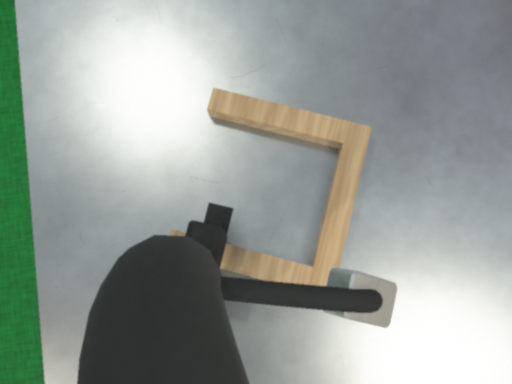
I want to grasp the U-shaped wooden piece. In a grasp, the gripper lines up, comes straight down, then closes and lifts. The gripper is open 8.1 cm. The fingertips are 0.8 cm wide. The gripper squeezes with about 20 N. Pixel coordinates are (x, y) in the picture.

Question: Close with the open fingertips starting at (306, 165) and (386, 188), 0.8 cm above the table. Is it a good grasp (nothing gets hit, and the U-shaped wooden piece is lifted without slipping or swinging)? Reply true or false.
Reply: true
